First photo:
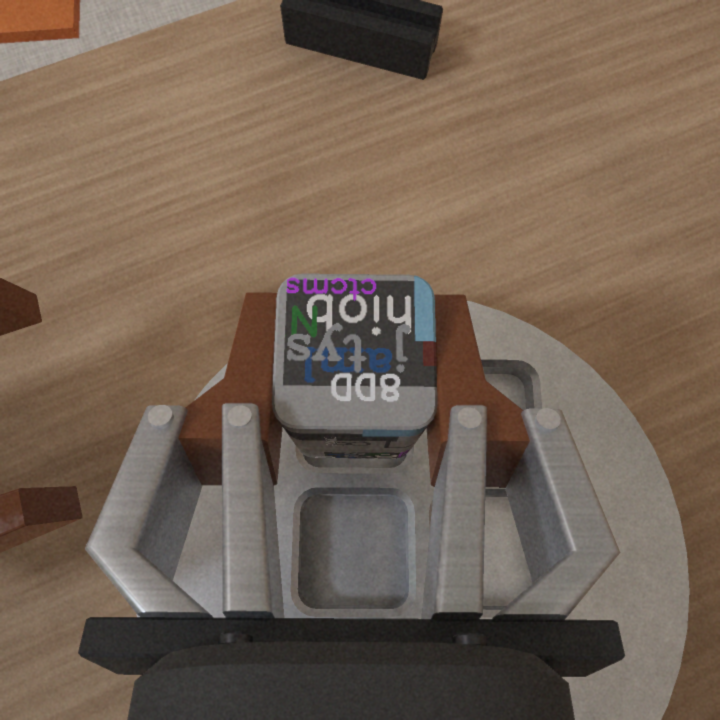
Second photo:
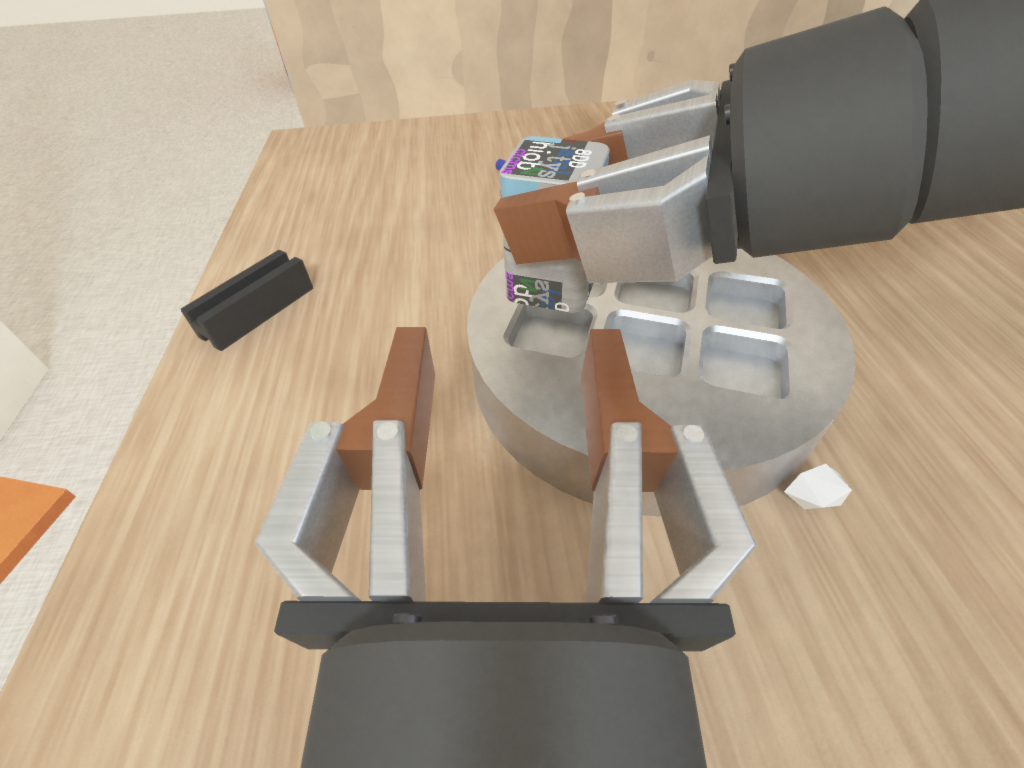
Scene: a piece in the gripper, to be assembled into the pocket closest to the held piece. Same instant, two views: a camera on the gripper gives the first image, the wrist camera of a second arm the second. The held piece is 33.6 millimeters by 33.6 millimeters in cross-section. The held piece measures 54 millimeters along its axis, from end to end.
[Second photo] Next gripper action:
It's lined up and straight, so slide it straight in.

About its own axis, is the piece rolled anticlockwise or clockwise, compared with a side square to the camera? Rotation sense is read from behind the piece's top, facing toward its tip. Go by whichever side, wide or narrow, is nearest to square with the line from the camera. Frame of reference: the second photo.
Clockwise

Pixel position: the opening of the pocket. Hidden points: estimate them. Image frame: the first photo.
(355, 414)

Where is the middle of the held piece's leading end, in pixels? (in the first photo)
(354, 400)

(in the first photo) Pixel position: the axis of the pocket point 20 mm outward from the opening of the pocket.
(355, 402)

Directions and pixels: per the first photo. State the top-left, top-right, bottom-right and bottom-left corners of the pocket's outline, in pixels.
(304, 363), (406, 364), (407, 467), (301, 466)

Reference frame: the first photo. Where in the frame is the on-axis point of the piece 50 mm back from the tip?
(355, 353)

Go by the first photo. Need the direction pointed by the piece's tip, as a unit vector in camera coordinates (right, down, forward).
[-0.01, 0.26, 0.96]

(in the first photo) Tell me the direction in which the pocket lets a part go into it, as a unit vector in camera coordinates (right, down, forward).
[-0.01, 0.27, 0.96]

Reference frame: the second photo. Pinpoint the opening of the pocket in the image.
(551, 324)

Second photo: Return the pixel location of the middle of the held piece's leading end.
(552, 284)

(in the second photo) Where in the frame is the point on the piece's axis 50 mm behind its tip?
(555, 170)

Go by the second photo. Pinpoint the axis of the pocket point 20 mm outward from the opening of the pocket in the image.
(552, 289)

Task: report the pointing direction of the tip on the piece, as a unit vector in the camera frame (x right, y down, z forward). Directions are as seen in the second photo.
[0.04, 0.67, 0.74]

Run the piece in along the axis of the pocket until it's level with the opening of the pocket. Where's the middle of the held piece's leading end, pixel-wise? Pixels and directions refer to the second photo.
(551, 324)

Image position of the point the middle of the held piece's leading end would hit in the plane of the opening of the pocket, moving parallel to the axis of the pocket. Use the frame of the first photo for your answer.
(354, 414)

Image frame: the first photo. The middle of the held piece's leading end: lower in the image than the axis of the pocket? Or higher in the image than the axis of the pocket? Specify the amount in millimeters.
0 mm

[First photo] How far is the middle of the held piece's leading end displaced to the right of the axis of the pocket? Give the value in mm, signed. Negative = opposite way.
0
